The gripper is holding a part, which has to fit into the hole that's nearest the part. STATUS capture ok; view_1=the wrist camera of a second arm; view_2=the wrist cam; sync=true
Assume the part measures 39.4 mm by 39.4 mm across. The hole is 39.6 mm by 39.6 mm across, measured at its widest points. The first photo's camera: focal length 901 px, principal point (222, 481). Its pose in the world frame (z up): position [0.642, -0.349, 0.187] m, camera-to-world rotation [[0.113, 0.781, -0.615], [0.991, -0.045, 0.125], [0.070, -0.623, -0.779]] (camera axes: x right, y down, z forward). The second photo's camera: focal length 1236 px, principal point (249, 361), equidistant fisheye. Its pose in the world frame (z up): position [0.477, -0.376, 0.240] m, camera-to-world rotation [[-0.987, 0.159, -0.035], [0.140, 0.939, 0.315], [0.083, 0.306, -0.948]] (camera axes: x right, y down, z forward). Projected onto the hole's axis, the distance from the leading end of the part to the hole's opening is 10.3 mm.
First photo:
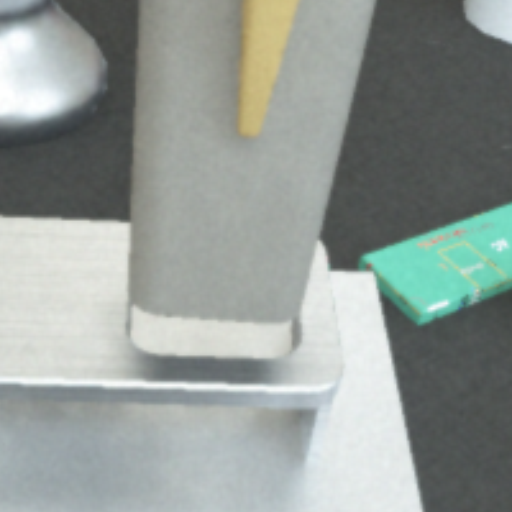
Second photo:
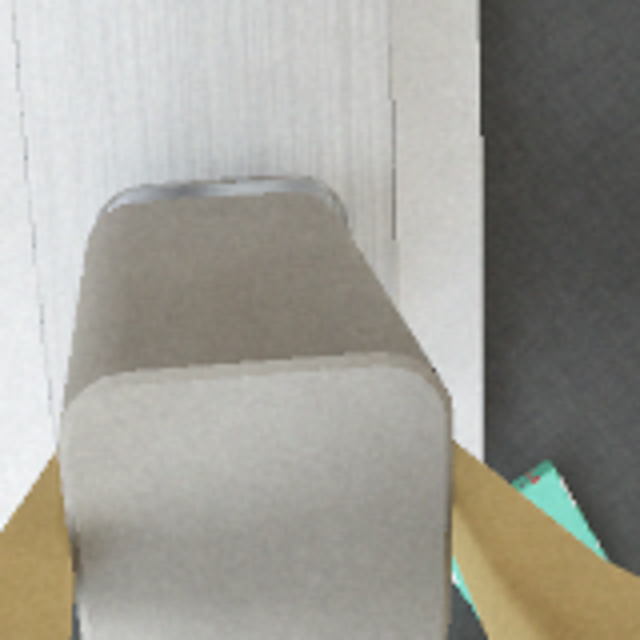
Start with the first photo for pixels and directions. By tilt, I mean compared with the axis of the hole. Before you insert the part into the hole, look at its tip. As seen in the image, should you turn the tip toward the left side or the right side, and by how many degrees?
The right side, 3 degrees
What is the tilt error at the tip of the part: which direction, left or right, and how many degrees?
Left, 3°
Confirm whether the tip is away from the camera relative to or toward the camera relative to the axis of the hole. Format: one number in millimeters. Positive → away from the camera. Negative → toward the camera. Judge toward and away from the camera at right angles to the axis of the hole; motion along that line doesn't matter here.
-1.7
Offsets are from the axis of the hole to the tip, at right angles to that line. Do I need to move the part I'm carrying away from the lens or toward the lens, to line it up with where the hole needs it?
I need to move it away from the lens.
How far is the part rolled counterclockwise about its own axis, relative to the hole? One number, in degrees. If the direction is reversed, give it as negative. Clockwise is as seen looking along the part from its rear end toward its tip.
0
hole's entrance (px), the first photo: (213, 296)
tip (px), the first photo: (213, 266)
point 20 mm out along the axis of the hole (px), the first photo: (219, 227)
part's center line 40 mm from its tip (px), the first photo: (235, 104)
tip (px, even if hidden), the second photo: (219, 318)
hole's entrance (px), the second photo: (225, 304)
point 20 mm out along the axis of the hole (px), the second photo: (234, 339)
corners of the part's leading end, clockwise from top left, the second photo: (88, 210), (334, 193), (340, 418), (110, 437)
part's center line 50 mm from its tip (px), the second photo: (245, 452)
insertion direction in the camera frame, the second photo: [-0.08, -0.31, 0.95]
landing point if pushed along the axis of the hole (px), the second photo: (215, 301)
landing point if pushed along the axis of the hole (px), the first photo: (211, 301)
